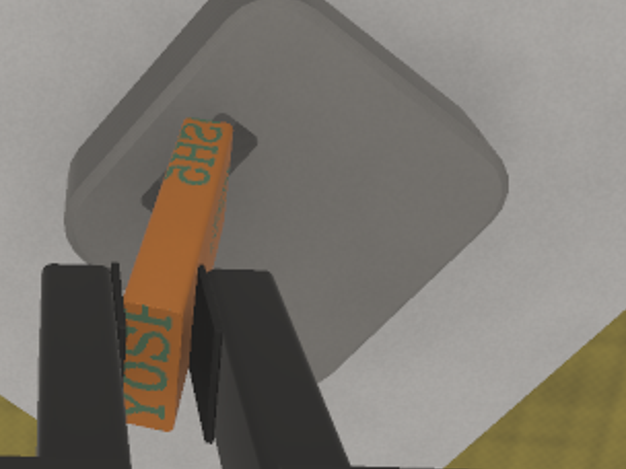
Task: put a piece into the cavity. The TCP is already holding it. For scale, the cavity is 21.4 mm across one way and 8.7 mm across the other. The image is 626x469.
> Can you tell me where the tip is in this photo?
x=203, y=174

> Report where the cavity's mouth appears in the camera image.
x=198, y=171

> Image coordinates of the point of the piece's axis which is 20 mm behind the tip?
x=182, y=248

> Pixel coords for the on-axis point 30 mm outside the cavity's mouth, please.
x=214, y=266

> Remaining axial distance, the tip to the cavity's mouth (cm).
0.24 cm

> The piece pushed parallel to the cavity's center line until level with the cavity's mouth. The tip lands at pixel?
x=202, y=167

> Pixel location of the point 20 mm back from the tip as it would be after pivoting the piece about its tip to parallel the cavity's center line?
x=214, y=234

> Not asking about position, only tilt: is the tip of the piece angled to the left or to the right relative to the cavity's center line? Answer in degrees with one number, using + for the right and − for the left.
14

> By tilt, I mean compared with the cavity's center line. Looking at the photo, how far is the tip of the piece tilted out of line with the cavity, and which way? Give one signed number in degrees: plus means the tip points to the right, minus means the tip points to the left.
14°

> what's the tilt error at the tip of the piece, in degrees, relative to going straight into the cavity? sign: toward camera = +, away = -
+6°

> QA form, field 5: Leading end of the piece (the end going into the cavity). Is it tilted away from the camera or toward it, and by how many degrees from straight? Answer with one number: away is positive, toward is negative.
-6°

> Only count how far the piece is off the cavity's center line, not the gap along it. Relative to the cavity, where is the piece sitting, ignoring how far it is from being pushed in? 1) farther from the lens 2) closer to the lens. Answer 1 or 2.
2

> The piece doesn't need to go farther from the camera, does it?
Yes, it does.

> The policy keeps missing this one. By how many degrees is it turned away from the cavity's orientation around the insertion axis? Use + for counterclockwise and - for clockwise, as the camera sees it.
36°

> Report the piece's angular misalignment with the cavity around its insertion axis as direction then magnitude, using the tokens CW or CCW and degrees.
CCW 36

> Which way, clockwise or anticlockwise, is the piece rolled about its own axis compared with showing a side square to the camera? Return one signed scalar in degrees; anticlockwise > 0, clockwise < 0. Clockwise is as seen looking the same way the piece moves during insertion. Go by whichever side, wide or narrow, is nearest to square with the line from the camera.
9
